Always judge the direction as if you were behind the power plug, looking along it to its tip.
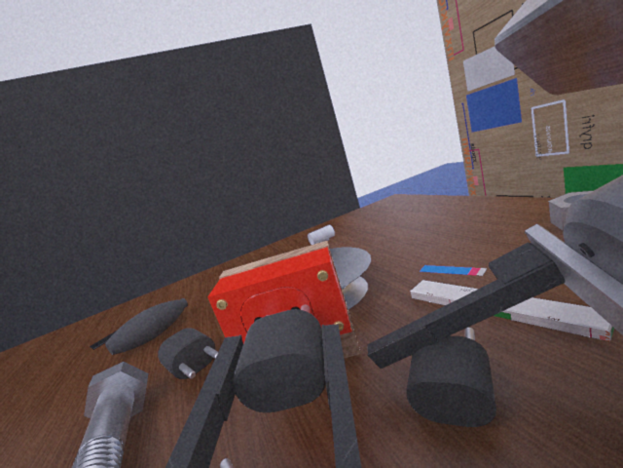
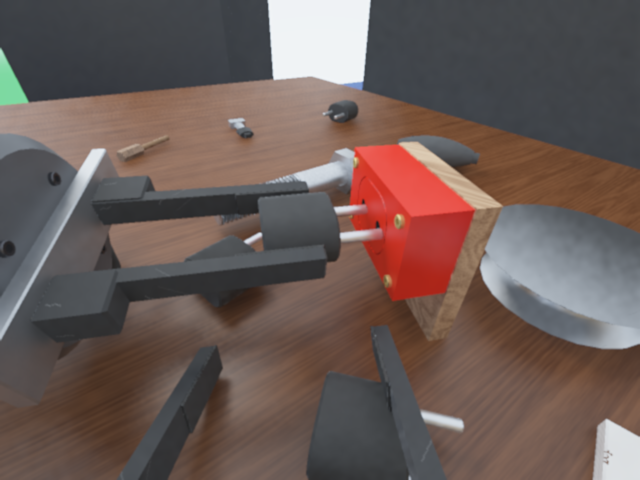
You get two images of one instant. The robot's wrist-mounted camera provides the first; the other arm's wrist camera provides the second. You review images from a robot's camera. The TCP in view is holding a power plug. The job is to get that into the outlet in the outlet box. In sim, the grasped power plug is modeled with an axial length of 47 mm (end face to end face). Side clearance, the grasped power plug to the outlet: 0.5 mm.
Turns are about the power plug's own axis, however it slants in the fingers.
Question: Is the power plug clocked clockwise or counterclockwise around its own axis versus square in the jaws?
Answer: counterclockwise
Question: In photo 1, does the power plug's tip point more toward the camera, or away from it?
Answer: away
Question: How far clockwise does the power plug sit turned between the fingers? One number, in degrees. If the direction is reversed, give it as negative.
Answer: -8.5
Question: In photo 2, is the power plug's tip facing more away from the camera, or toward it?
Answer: away
